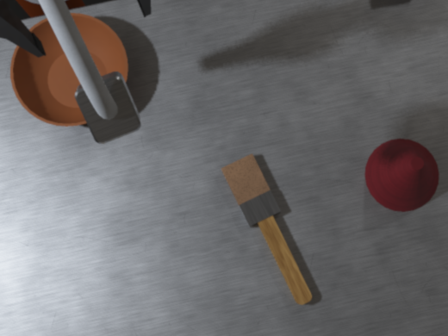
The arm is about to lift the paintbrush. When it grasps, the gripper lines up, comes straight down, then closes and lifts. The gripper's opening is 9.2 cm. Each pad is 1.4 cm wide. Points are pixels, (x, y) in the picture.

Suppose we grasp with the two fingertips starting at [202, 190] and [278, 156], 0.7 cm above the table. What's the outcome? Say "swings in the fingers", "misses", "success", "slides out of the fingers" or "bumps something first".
success
